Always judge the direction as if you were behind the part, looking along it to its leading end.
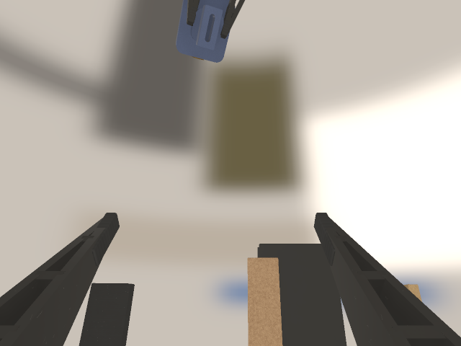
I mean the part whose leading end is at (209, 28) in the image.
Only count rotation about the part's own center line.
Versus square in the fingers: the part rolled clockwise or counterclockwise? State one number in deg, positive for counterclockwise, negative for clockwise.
-5
